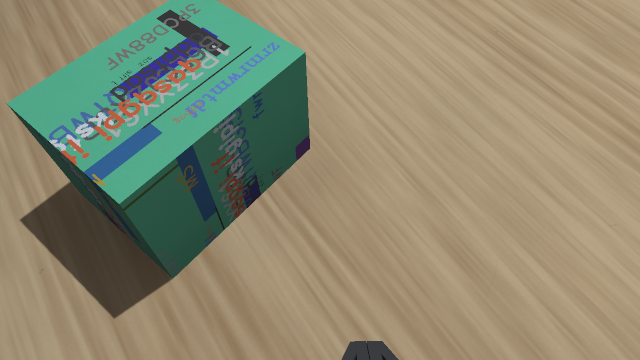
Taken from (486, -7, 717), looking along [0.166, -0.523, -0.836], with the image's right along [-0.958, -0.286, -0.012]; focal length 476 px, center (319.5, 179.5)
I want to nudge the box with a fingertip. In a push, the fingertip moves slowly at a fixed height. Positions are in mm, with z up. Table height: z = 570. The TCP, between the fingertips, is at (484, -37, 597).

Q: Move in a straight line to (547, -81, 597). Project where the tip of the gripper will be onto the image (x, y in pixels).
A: (203, 157)

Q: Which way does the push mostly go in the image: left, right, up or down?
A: up

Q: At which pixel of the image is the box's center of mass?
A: (182, 129)

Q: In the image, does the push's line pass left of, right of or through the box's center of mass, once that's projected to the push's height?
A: Through it

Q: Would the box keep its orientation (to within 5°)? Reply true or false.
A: true

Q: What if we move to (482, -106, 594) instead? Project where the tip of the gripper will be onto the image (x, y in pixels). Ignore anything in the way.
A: (422, 146)
